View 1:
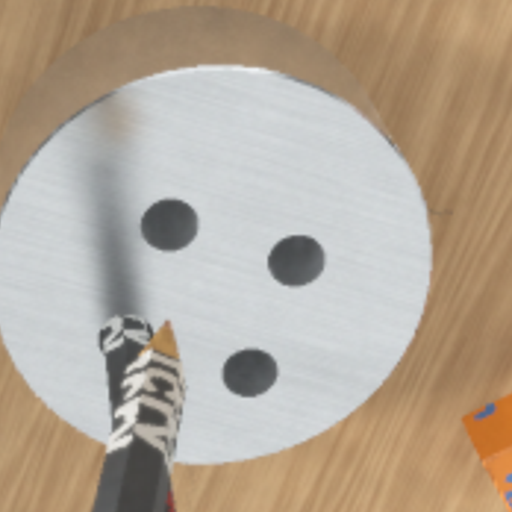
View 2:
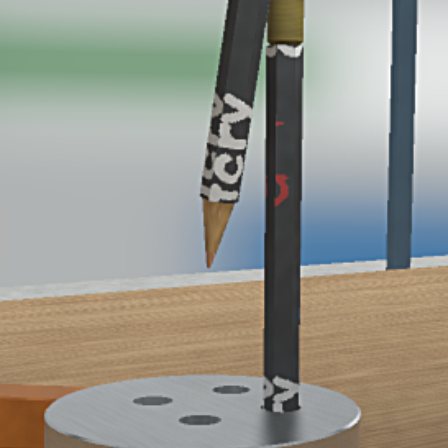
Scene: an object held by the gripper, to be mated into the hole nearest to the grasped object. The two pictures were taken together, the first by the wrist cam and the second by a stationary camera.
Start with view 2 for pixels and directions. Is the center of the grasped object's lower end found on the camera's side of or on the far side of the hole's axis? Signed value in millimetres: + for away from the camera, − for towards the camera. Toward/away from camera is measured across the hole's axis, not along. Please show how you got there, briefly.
View 2: leading end at (208, 267), hole at (199, 420)
View 1: leading end at (168, 322), hole at (169, 225)
Let g be the gap along the axis, d the offset away from view 2's camera, and s the offset to the right in view 2
s ≈ 1.8 mm
In view 2 it looks 30.9 mm out along the axis: 0.97 g + 0.25 d = 30.9
In view 1 it looks 12.6 mm out along the axis: 0.43 g + 0.79 d + 0.44 s = 12.6
Solving: g = 32.6 mm, d = -2.8 mm
Final answer: -2.8

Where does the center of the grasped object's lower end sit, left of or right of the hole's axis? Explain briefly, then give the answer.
Leading end at (208, 267), hole at (199, 420)
Gap along the axis ≈ 32.6 mm
Pushed straight in, it lands at (208, 423)
Its miss has a component of 8.4 px right
Scale that way ≈ 4.81 px/mm
Offset = 8.4 / 4.81 = 1.7 mm
Final answer: Right

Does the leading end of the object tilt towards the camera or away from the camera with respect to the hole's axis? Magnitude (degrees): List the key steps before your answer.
If it were straight, the object would be seen about 83° from end-on
It's seen about 76° from end-on
Its back end leans 83 - 76 = 7° towards the camera, so its leading end points away from the camera
Final answer: Away, 7°

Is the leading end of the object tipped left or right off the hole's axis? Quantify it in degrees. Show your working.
Leading end at (208, 267)
30 mm back along its center line: (230, 121)
If it were straight, that would be at (208, 118)
The difference has a component of 21.6 px right
At about 5.05 px/mm, that's 21.6 / 5.05 = 4.3 mm
Its back end leans asin(4.3 / 30) = 8° that way, so its leading end points left
Final answer: Left, 8°

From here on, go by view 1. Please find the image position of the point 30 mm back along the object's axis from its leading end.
(142, 444)

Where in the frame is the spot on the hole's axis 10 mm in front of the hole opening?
(175, 253)

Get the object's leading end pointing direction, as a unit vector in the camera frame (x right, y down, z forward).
[0.18, -0.40, 0.90]

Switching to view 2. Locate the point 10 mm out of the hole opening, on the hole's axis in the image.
(199, 373)

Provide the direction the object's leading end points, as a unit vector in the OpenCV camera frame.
[-0.17, 0.95, 0.25]

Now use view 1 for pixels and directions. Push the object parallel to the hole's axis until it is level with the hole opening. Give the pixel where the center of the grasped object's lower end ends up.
(149, 220)

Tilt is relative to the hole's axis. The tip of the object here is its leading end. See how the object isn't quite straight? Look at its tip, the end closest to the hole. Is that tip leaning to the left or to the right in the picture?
Right

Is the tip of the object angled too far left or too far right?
Too far right
